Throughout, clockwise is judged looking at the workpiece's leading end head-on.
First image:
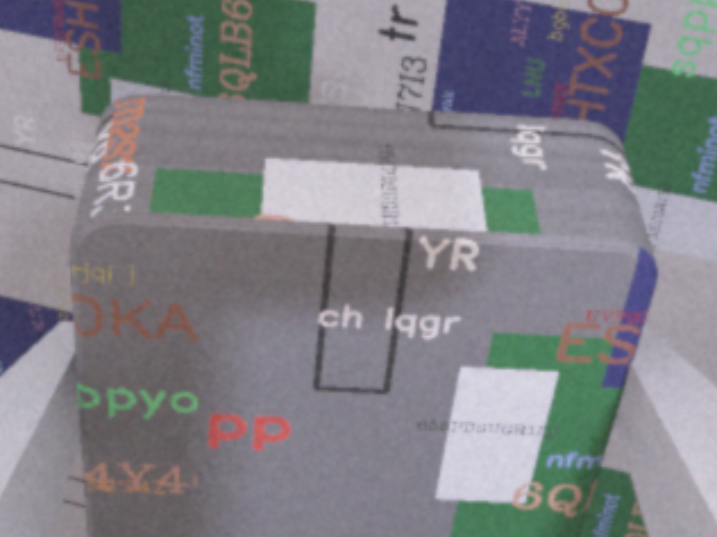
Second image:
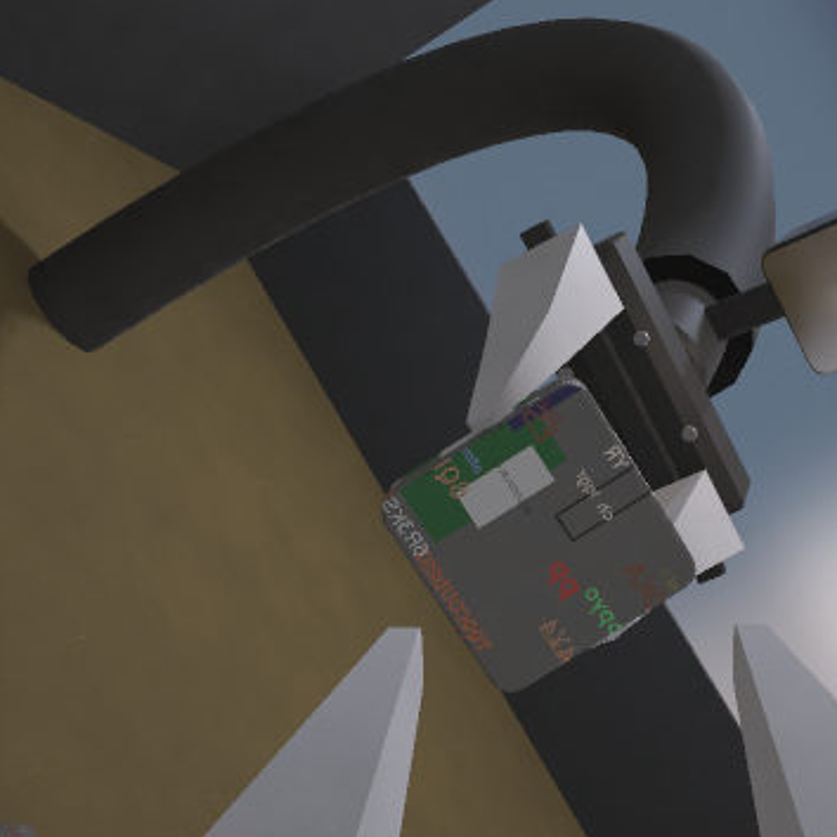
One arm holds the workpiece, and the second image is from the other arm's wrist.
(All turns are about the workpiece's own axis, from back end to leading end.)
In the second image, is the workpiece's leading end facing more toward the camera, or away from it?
toward
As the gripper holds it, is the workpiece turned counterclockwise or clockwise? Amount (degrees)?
counterclockwise, 5.1°
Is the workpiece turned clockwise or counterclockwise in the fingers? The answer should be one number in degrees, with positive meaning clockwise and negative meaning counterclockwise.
-5.1
